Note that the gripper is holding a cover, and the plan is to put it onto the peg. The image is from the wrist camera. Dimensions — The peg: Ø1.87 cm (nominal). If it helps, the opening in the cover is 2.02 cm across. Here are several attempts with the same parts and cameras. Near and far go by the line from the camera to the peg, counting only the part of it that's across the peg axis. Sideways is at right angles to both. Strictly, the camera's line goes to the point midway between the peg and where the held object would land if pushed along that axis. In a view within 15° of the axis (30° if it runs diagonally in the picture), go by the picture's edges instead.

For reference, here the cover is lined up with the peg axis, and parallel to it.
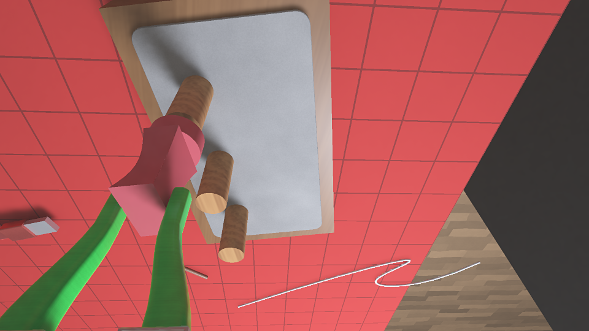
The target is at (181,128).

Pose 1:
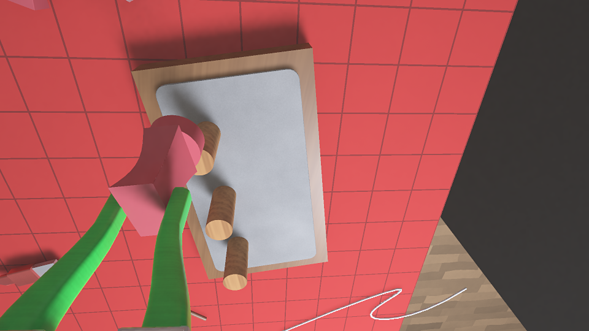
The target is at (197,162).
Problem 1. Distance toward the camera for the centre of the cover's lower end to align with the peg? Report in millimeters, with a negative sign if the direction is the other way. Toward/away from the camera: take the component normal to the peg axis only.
-26

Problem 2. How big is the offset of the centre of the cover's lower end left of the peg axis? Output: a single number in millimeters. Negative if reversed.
14

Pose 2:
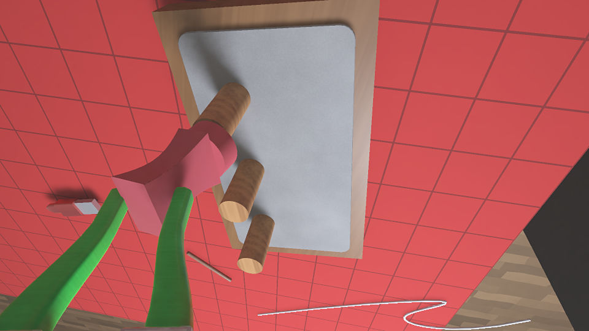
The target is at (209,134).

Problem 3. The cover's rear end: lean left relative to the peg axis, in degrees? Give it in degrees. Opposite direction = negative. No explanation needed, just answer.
12

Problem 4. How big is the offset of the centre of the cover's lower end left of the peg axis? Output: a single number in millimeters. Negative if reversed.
-4

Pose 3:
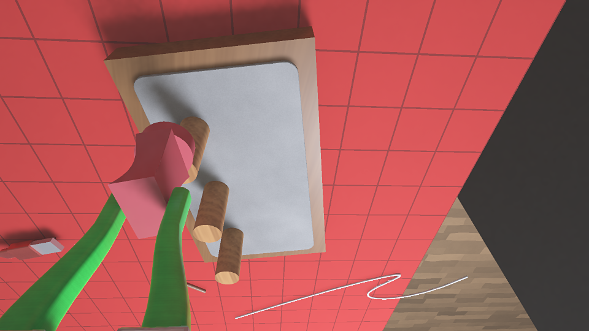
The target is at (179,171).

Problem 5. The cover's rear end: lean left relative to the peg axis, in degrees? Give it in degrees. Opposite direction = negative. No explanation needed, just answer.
-3

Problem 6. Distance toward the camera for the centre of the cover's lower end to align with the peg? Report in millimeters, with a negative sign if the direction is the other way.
-19

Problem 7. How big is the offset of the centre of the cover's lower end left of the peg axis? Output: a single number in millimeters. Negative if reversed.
10

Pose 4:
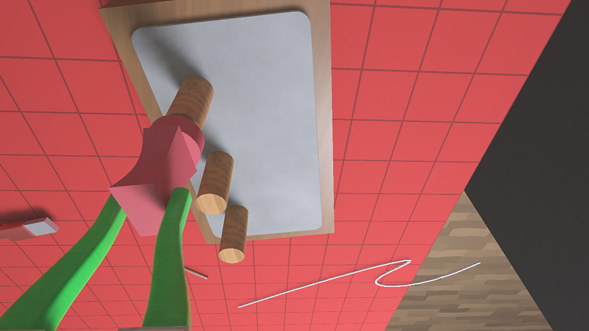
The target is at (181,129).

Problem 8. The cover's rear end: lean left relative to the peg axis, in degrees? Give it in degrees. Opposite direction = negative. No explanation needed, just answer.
0

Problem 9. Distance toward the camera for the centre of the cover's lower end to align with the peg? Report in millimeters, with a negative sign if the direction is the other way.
0

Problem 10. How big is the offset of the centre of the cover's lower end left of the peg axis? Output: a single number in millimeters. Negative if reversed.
0

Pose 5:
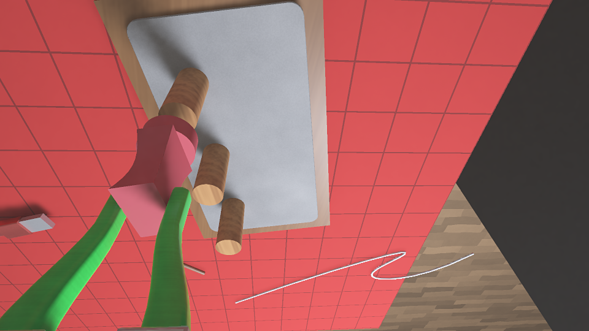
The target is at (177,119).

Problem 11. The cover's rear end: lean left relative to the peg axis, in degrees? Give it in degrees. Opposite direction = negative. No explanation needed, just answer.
-3

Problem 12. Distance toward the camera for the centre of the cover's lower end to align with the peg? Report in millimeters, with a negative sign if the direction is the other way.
3
